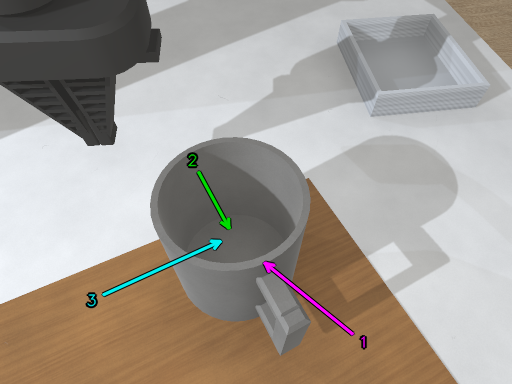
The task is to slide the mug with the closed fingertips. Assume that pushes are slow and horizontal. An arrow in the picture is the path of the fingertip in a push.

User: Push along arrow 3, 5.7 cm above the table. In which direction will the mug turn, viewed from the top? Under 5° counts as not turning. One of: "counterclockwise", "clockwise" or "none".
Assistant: none
